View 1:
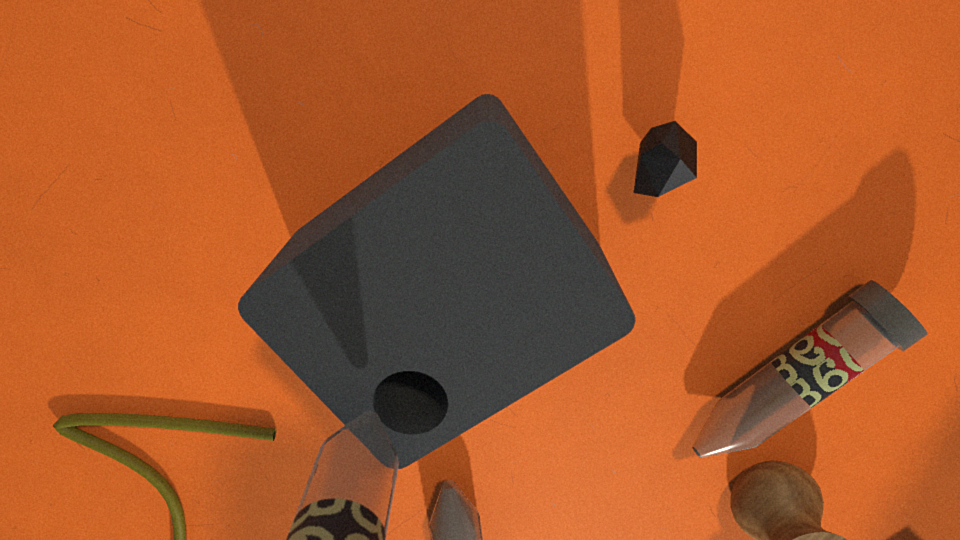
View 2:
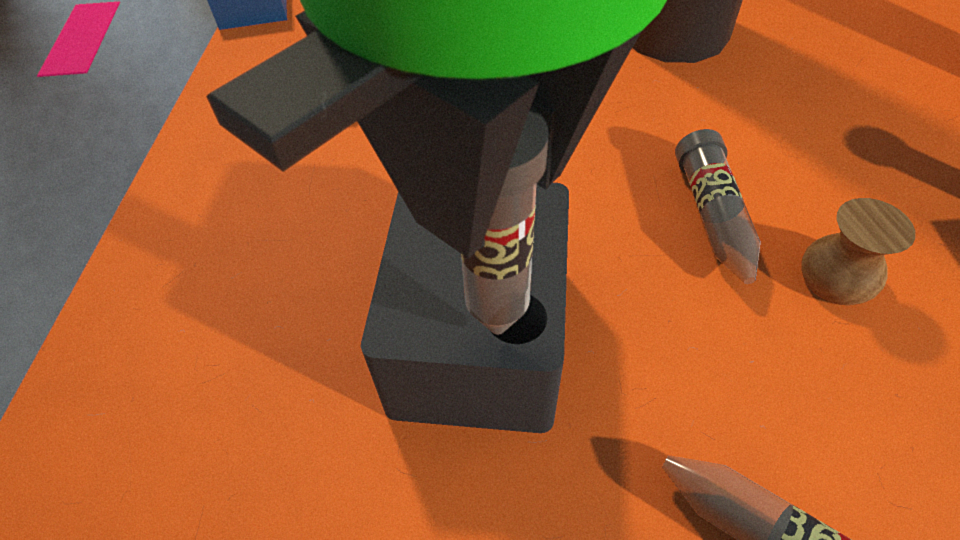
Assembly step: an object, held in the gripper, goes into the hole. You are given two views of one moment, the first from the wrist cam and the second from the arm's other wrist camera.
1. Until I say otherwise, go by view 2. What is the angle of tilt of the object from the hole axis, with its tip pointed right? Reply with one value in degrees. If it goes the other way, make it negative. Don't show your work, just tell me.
0

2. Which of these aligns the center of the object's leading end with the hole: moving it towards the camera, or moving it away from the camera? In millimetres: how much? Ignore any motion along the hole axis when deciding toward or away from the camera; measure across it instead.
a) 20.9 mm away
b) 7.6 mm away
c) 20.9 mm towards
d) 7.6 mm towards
b

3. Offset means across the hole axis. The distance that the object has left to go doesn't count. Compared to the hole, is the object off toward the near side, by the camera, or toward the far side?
Toward the near side, 7.6 mm.
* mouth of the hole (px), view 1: (410, 403)
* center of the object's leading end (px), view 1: (370, 418)
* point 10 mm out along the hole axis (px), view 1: (406, 426)
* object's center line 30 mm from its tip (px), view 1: (346, 504)
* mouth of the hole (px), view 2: (516, 317)
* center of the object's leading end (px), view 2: (497, 327)
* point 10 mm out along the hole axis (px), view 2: (517, 300)
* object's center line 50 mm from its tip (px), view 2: (495, 220)
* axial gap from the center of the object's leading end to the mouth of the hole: 6.0 mm
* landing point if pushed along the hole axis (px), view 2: (497, 337)
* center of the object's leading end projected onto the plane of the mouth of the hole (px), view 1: (373, 404)

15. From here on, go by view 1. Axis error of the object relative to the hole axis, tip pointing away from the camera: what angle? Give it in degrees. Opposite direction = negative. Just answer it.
0

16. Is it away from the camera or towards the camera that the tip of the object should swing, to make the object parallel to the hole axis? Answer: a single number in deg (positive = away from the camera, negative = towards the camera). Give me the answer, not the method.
0
